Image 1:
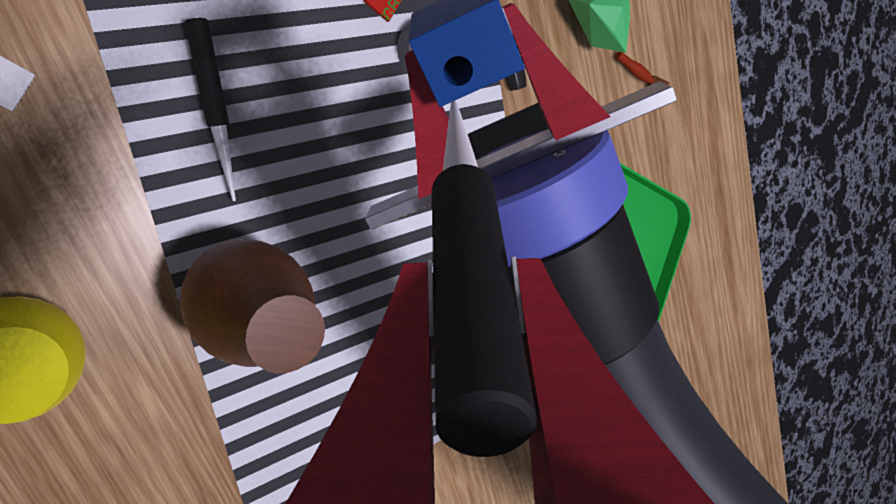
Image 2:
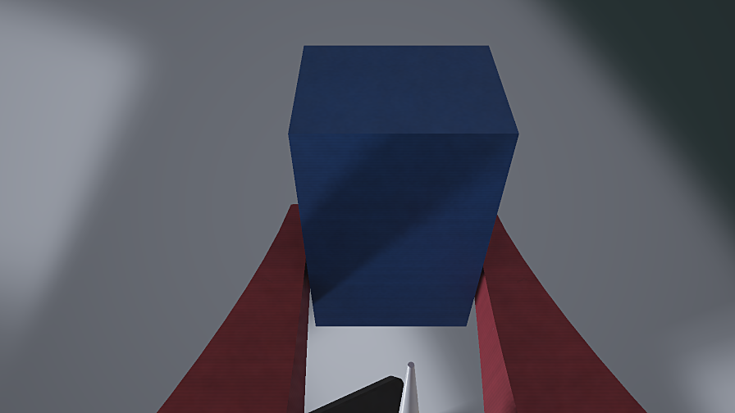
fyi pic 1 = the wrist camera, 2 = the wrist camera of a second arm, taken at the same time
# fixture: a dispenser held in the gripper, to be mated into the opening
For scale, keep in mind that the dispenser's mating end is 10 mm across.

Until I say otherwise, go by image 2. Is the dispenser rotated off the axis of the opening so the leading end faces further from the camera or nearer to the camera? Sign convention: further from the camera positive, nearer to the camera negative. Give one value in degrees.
4.2
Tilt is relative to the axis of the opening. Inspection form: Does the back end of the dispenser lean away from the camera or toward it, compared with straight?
The back end leans 4.2° toward the camera.
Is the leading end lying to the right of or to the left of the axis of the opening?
right
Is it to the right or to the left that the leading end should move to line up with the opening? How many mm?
left, 2.1 mm
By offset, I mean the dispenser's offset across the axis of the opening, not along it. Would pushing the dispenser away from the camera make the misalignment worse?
Yes
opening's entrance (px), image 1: [458, 71]
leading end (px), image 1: [453, 104]
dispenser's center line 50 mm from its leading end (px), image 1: [462, 188]
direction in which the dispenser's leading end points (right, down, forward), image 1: [-0.03, -0.59, 0.81]
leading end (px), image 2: [411, 364]
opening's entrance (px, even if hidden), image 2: [411, 292]
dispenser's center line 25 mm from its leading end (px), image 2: [409, 405]
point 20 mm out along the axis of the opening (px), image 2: [406, 335]
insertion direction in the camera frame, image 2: [0.00, -0.70, -0.72]
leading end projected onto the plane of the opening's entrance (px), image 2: [421, 285]
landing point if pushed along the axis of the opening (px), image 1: [449, 69]
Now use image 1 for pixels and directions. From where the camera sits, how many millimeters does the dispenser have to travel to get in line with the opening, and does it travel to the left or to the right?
3.1 mm, to the right
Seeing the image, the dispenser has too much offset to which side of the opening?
The left
